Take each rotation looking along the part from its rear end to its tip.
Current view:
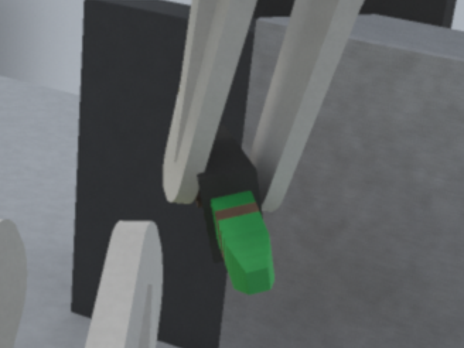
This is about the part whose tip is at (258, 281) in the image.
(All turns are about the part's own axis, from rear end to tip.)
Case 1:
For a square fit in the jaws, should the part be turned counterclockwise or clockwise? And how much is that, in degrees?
Counterclockwise, 22.5 degrees
